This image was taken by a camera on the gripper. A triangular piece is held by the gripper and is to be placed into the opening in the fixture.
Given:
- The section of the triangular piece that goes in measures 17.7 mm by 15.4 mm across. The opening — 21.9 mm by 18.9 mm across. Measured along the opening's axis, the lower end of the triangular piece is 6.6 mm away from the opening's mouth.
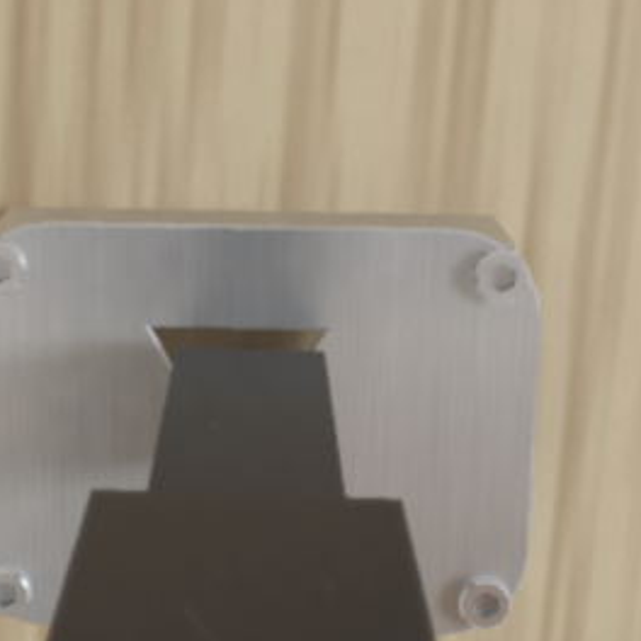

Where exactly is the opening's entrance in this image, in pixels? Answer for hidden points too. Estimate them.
(237, 378)
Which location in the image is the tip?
(249, 390)
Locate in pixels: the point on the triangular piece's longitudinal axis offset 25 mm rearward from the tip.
(247, 463)
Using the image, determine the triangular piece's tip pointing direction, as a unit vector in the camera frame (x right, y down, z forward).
[0.02, -0.19, 0.98]
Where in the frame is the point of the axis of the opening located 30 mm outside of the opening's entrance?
(232, 462)
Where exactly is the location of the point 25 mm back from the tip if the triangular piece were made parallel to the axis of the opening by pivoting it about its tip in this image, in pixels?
(247, 463)
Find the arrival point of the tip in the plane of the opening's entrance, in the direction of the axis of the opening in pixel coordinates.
(249, 374)
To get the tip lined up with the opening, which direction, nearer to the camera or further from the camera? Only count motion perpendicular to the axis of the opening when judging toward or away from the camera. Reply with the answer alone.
further
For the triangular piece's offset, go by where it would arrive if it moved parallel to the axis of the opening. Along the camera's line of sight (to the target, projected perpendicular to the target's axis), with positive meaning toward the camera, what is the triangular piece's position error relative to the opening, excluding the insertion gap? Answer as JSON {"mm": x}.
{"mm": 0.6}
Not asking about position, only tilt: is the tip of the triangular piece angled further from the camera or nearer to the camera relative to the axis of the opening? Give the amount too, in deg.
0°
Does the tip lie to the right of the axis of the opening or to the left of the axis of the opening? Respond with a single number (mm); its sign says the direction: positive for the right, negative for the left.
1.5
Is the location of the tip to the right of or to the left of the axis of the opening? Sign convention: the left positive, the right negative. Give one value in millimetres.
-1.5
